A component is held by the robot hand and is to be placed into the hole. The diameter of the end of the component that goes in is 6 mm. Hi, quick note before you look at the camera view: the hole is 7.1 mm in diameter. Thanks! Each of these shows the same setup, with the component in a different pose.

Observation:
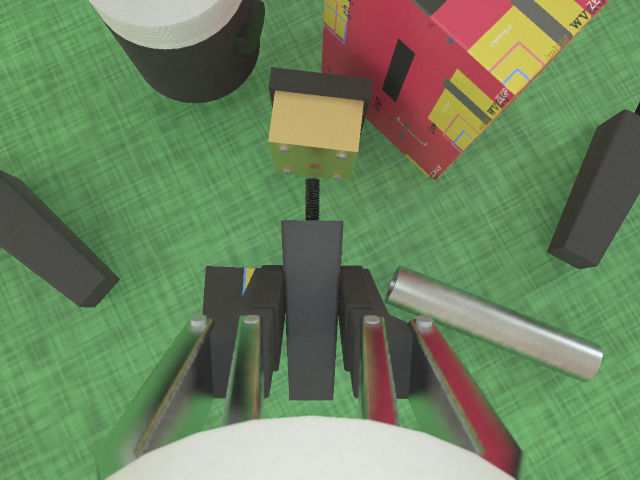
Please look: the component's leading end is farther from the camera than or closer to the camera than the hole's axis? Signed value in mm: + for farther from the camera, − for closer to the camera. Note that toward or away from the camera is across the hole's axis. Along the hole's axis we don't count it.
-1.5
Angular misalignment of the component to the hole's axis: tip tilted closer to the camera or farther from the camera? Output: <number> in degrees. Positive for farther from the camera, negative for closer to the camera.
-1
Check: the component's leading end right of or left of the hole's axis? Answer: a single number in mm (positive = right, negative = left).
-0.2
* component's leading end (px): (312, 179)
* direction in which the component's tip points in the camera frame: [0.00, -0.99, 0.11]

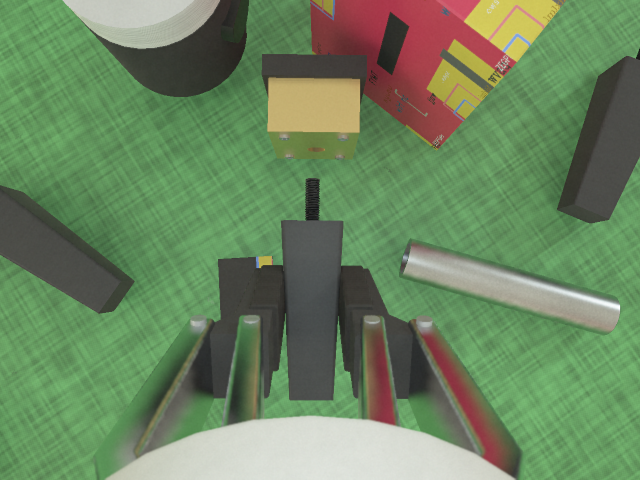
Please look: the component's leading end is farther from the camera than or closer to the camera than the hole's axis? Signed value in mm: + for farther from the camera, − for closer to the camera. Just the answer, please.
1.2
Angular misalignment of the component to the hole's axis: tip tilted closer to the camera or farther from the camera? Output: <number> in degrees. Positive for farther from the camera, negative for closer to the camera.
2
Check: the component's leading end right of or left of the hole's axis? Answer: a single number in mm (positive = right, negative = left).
-1.3
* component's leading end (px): (312, 179)
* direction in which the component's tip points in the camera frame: [0.00, -0.99, 0.11]

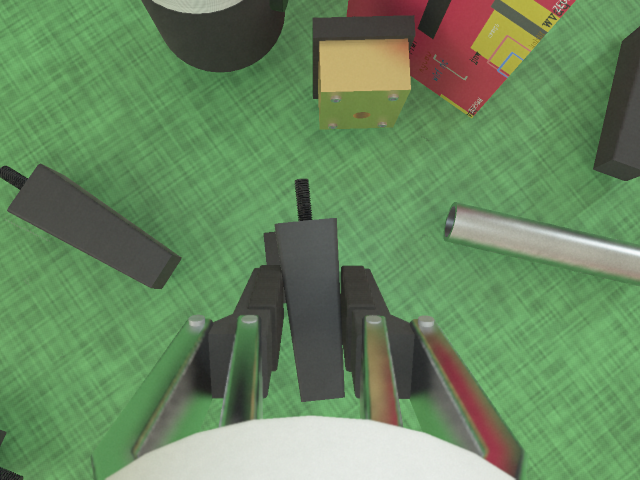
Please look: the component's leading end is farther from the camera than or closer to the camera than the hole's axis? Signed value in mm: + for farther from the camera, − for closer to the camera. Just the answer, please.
-1.2
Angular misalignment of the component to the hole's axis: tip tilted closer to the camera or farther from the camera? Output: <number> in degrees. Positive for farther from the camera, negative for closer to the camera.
0
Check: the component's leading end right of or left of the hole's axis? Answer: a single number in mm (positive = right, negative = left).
-25.0
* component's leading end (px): (301, 180)
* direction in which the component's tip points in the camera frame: [-0.10, -0.99, 0.12]

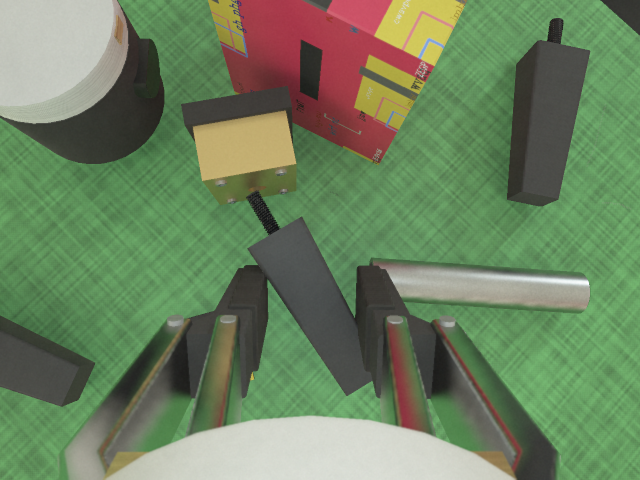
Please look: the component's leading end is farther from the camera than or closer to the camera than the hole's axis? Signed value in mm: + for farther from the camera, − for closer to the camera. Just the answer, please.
2.5
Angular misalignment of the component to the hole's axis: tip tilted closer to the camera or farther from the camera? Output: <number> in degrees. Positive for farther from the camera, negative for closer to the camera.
-4
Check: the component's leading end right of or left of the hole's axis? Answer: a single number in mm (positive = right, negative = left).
-2.4
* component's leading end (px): (252, 194)
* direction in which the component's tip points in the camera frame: [-0.51, -0.86, 0.02]

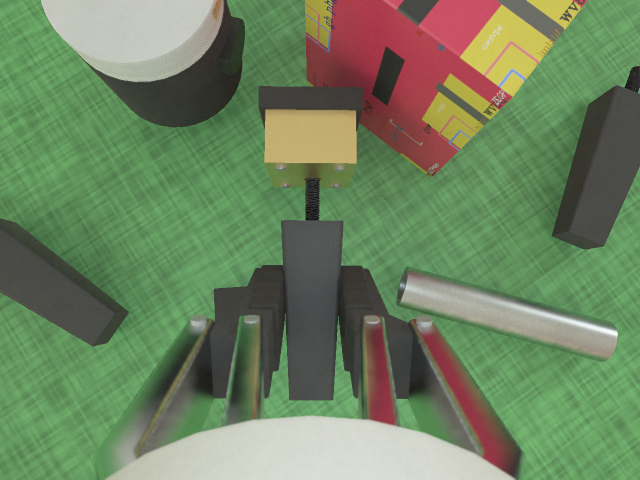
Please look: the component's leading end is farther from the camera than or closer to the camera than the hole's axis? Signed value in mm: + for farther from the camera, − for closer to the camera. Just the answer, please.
0.0
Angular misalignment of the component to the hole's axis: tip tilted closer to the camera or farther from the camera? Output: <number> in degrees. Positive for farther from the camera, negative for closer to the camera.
0
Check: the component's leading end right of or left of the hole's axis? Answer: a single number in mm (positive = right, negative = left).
0.0
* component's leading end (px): (312, 179)
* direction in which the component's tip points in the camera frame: [0.00, -0.99, 0.11]

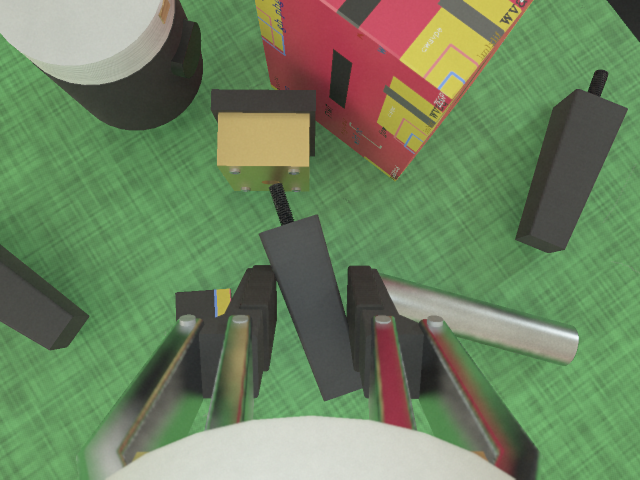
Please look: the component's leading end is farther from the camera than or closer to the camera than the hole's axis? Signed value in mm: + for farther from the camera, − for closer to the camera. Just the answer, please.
0.9
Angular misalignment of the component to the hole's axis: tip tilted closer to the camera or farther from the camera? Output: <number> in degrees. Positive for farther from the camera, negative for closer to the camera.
2
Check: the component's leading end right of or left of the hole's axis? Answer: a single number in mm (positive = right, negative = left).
1.9
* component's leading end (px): (275, 185)
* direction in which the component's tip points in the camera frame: [-0.32, -0.94, 0.12]

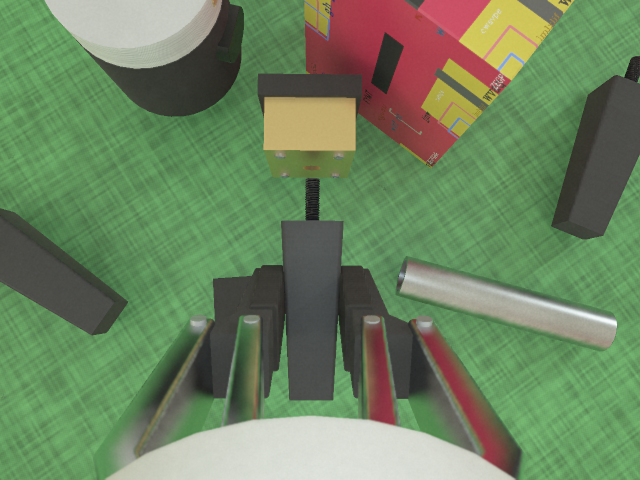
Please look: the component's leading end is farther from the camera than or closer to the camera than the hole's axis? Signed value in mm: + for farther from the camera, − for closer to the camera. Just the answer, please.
0.1
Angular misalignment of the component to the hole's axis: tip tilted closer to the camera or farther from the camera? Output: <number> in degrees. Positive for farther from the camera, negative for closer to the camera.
-1
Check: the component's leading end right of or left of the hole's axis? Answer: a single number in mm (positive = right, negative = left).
0.4
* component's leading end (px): (312, 179)
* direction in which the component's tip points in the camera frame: [0.00, -0.99, 0.10]
